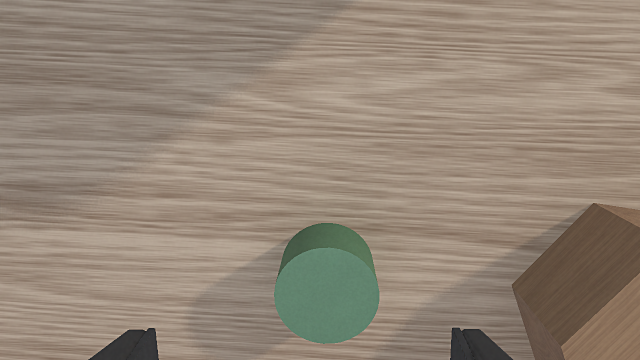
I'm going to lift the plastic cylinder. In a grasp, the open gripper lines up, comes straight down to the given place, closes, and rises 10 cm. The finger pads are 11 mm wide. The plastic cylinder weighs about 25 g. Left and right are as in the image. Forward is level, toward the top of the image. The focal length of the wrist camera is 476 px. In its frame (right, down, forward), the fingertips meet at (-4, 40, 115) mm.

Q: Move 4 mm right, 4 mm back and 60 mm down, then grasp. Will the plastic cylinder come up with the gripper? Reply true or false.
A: true

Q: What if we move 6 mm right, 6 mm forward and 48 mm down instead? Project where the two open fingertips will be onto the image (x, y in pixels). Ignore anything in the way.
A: (224, 250) and (434, 249)
